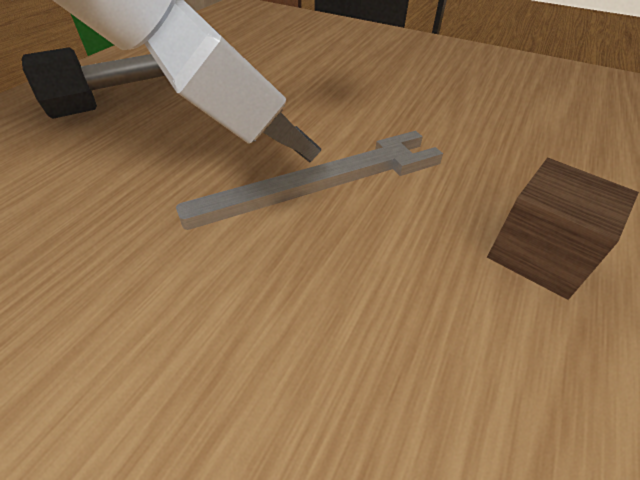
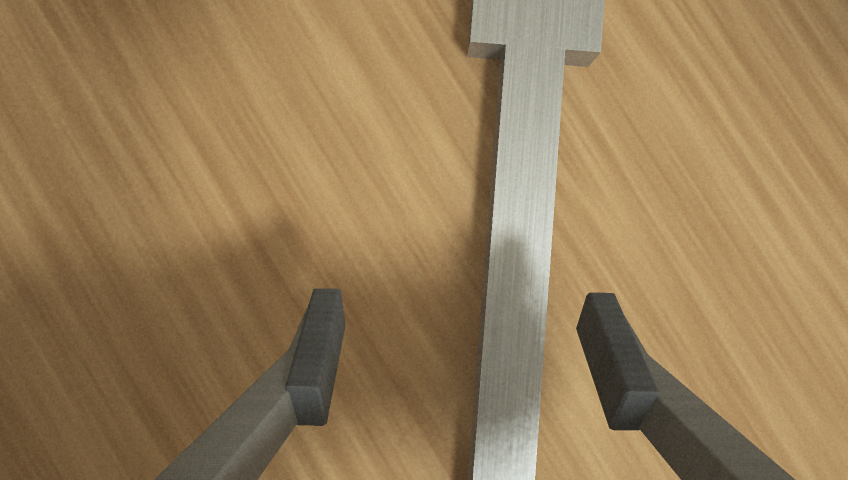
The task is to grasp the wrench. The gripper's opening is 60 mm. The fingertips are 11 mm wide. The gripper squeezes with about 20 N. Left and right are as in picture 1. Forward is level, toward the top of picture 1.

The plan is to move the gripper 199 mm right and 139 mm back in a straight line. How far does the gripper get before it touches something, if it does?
About 199 mm
